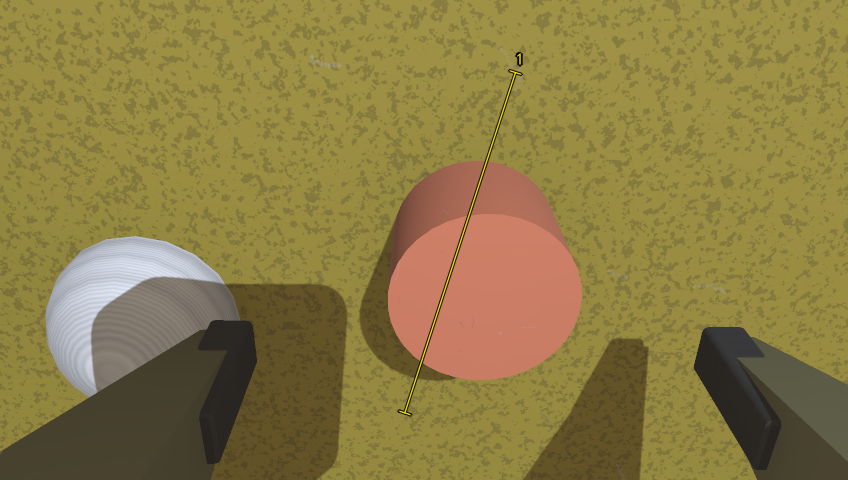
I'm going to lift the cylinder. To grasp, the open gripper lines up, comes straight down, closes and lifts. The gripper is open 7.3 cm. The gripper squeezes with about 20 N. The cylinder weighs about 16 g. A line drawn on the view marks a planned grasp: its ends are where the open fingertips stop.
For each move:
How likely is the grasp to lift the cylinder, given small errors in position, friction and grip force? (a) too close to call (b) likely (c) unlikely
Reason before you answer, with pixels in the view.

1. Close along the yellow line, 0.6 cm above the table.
Open fingertips: [404, 412] and [515, 72]
Way in: clear.
The fingers overlap it by 1.7 cm from their tips.
Width at the pads: 3.0 cm
Once gripped, the pads press on it head-on.
Weight: about 16 g
Center of mass: [478, 266], 0.4 cm horizontally from the middle of where it's gripped
The pads can hold that.
Answer: b
